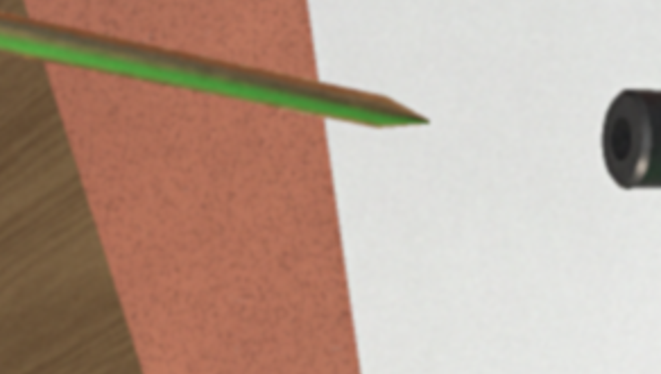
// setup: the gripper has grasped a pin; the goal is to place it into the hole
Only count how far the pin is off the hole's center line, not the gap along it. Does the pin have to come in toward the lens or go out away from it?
in
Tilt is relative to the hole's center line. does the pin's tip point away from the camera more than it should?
yes
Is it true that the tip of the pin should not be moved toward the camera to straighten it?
No
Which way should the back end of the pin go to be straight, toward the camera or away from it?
Away from the camera, by 5°.
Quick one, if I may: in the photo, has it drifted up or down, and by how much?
Up, 0.9 mm
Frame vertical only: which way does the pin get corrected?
Toward the bottom
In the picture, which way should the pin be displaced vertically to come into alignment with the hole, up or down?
Down
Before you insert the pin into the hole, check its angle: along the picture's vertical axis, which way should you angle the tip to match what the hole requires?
Up
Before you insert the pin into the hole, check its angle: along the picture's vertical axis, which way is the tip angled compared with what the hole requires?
Down
